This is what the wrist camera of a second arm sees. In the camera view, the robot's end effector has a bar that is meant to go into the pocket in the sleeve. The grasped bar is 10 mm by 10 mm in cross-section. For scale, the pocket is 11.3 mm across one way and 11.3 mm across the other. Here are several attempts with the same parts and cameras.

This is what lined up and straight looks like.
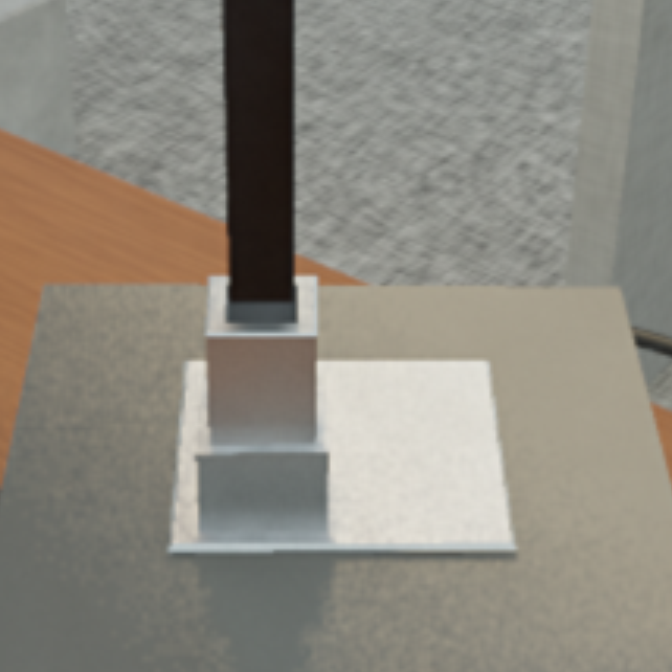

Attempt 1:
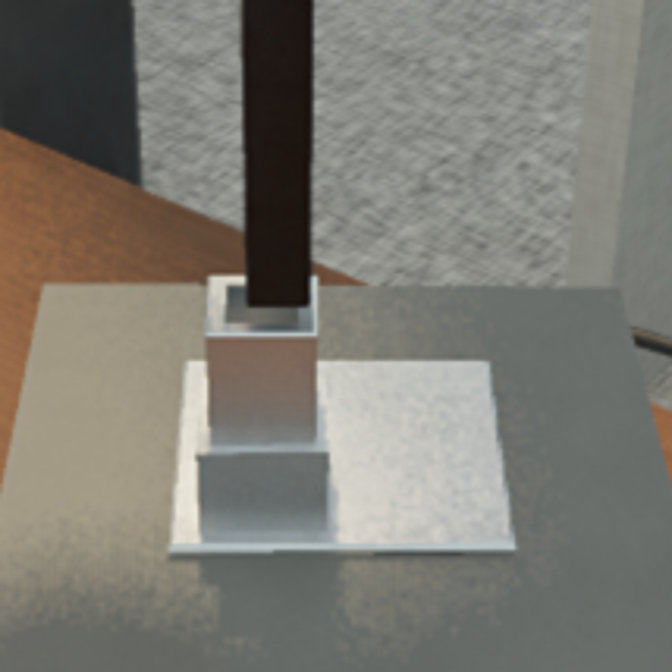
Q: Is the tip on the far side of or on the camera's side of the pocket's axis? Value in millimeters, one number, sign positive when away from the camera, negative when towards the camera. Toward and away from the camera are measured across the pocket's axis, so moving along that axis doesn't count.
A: -1
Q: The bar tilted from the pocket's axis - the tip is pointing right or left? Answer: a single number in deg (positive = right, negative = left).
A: 0
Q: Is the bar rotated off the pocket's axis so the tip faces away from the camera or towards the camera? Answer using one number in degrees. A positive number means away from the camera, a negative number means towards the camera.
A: 0
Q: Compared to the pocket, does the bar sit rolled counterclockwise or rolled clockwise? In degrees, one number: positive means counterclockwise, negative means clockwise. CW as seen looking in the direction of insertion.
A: 3
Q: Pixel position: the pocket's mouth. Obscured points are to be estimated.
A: (262, 303)
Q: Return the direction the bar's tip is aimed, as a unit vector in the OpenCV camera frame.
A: [-0.05, 0.82, 0.57]

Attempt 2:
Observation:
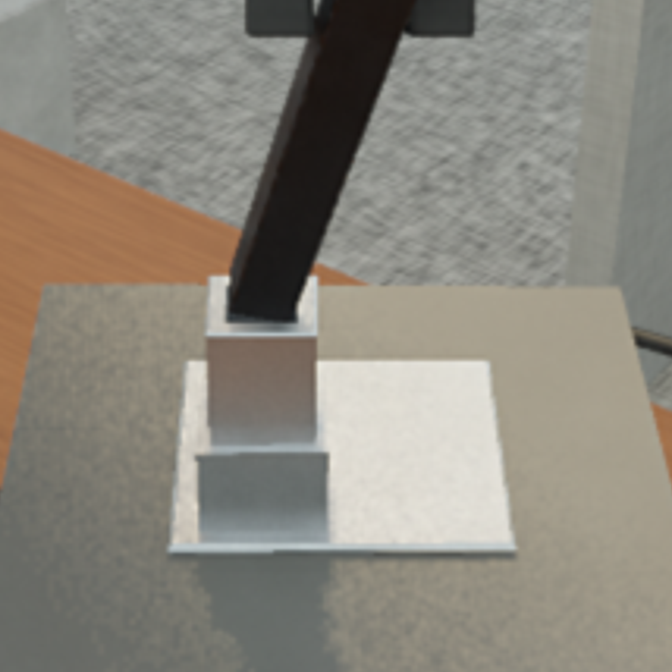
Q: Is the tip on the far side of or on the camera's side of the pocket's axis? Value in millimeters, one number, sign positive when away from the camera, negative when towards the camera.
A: -2
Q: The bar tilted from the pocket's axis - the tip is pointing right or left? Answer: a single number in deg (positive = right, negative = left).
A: -14
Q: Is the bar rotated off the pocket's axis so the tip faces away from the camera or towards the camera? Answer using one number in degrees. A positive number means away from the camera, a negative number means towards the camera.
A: 16
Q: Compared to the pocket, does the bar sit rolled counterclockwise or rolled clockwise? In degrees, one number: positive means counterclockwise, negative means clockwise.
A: 2
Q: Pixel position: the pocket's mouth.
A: (262, 303)
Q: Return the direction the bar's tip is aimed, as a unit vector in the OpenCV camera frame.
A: [-0.30, 0.61, 0.73]

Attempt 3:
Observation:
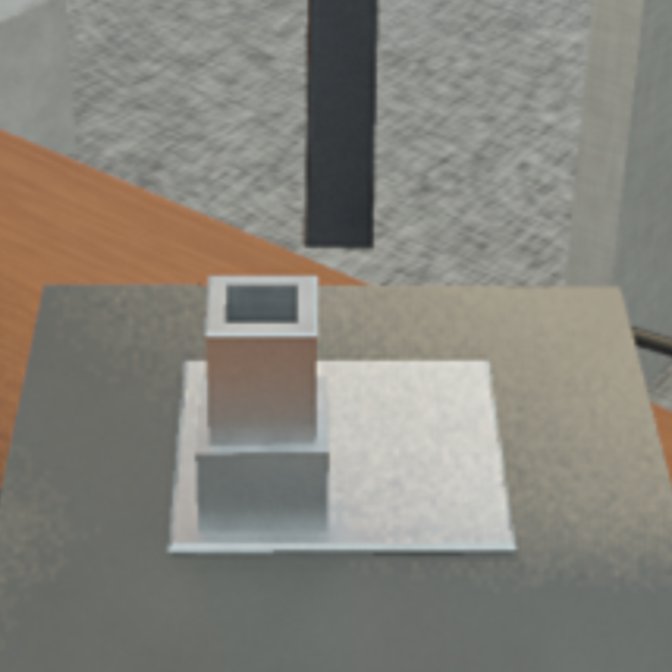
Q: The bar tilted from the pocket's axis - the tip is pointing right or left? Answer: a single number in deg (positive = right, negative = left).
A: -1
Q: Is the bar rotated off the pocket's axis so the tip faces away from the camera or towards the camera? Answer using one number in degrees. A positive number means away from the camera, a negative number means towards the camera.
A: -30
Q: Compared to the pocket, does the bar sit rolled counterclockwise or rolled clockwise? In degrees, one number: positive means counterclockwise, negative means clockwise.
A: 3
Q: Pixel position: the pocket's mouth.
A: (262, 303)
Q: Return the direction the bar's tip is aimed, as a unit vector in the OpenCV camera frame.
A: [-0.02, 1.00, 0.08]
